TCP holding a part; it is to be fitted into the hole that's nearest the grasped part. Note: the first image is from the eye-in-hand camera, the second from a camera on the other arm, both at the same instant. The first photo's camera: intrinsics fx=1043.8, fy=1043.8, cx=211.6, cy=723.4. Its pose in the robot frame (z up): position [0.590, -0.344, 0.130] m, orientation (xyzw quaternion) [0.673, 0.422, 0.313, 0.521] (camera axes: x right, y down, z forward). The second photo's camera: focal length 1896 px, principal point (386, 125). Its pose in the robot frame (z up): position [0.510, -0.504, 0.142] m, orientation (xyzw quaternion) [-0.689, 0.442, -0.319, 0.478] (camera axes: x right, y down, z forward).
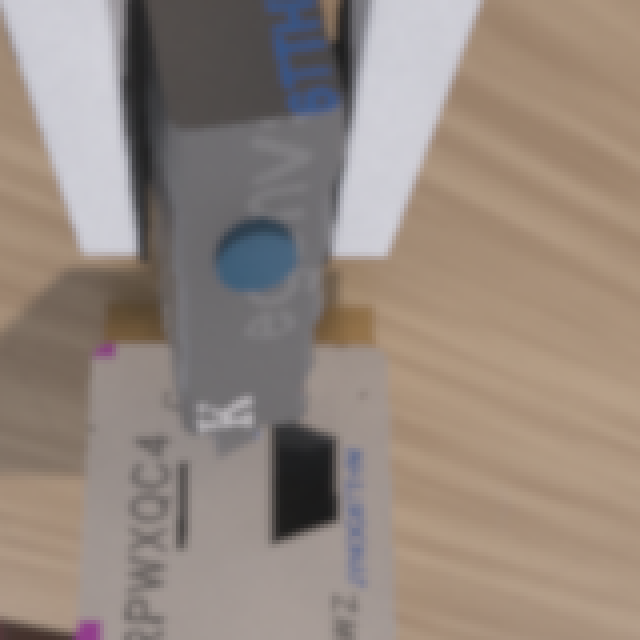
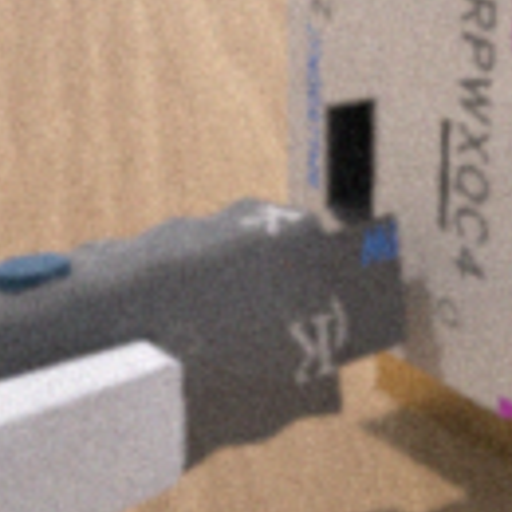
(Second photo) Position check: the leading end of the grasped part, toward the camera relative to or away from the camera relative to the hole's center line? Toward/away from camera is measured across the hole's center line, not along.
toward
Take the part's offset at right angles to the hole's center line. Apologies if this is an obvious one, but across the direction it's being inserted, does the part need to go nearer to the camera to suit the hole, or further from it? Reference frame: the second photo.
further
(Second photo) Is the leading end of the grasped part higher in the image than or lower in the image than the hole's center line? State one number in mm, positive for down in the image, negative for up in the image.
15
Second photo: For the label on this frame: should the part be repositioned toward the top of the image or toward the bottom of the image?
Top
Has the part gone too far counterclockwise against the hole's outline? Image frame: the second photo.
Yes
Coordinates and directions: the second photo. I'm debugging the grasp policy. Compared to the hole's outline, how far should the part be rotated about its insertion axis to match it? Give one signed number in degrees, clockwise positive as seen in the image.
10°
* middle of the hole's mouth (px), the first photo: (304, 478)
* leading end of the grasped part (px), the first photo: (231, 408)
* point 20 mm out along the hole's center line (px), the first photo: (314, 411)
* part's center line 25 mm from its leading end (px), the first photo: (232, 309)
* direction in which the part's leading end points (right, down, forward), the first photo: [0.01, 0.26, 0.97]
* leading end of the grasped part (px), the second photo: (386, 272)
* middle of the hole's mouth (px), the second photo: (349, 168)
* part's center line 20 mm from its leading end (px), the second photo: (267, 311)
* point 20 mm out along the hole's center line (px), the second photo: (232, 201)
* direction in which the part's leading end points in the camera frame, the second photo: [0.77, -0.21, 0.61]
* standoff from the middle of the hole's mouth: 3 mm
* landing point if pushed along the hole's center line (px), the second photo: (404, 266)
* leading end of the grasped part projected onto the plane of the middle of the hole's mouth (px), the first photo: (231, 419)
